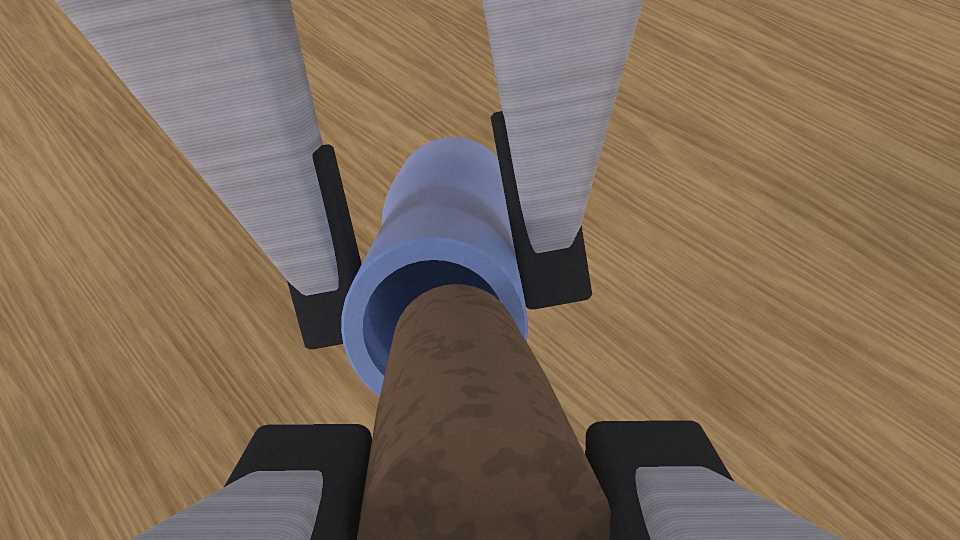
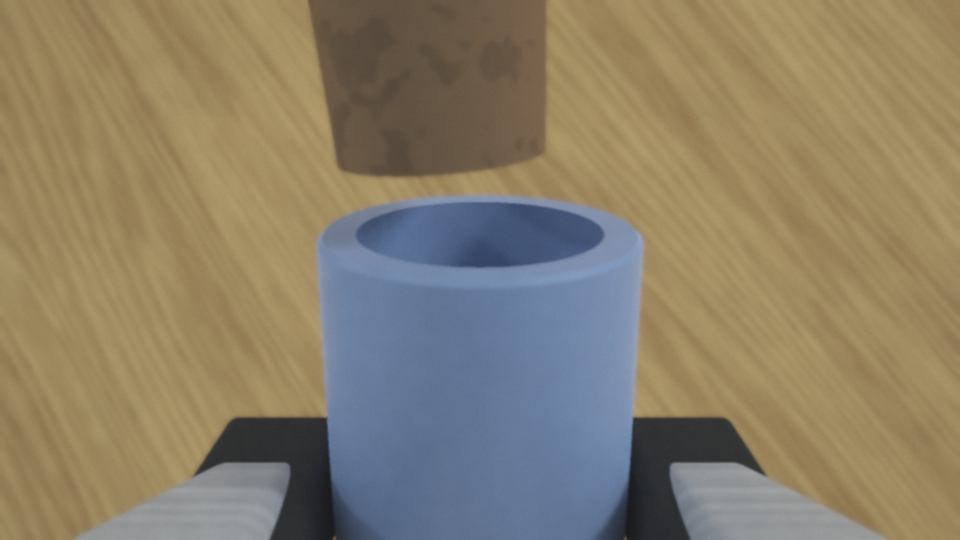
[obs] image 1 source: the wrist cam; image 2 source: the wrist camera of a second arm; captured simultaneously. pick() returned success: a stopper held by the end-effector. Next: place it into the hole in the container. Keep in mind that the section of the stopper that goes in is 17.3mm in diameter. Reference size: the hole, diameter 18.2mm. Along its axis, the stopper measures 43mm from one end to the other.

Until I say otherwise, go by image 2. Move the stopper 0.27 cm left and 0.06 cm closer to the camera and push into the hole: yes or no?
No. That move goes the wrong way. Swing the stopper's back end 4° right, pivoting on its tip. Move the stopper 0.27 cm right and 0.06 cm closer to the camera. Then push it straight in.
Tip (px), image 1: x=455, y=344
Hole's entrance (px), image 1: x=434, y=329
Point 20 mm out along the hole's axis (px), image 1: x=425, y=392
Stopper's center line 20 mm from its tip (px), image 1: x=466, y=413
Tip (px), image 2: x=442, y=155
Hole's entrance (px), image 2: x=480, y=230
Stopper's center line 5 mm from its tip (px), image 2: x=436, y=85
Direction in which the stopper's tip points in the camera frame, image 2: [0.07, 0.95, 0.30]
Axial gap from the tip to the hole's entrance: 0.54 cm
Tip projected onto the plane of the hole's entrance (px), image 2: x=443, y=228
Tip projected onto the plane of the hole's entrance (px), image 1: x=456, y=329

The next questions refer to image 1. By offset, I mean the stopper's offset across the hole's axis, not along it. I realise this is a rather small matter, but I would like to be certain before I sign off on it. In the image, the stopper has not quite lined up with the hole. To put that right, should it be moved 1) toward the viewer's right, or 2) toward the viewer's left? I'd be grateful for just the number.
2

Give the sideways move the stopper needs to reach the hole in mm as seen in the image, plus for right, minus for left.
-2.8 mm
